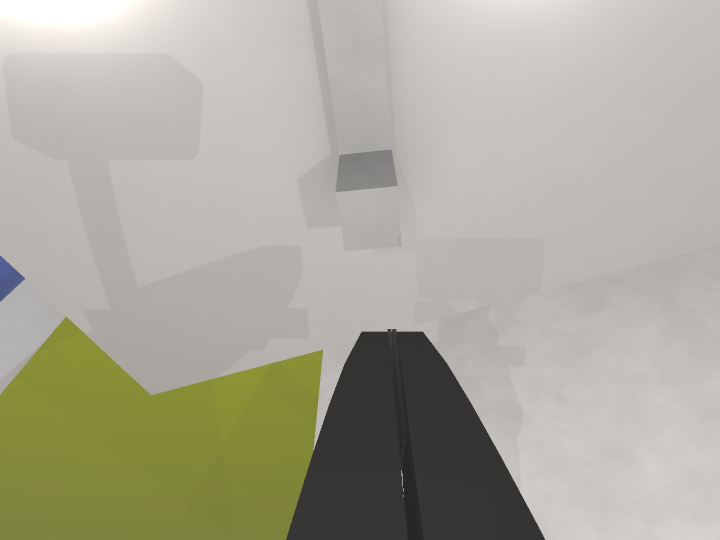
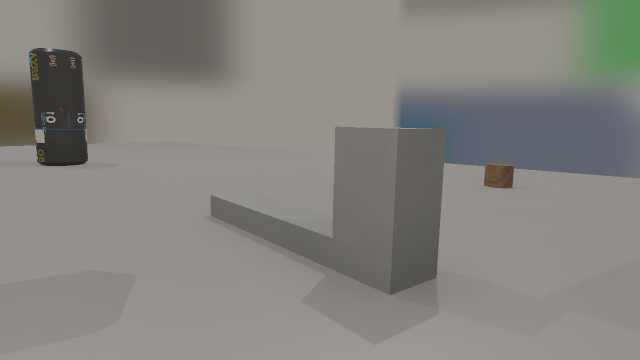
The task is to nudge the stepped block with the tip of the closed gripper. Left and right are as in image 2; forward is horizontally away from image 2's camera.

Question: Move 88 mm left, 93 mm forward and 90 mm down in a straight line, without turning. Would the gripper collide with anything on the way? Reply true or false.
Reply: false
